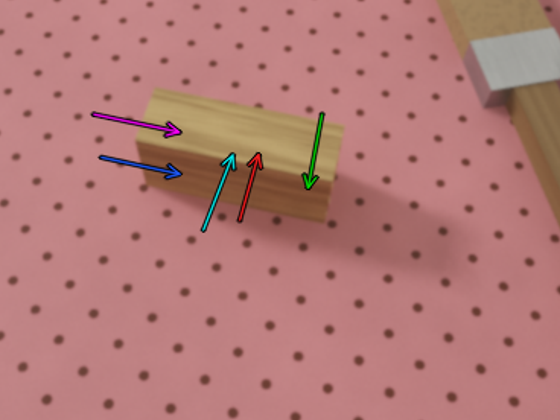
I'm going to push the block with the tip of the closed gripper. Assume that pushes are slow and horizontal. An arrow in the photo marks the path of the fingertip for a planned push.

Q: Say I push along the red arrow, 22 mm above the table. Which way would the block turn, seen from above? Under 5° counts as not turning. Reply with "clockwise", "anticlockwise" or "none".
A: anticlockwise
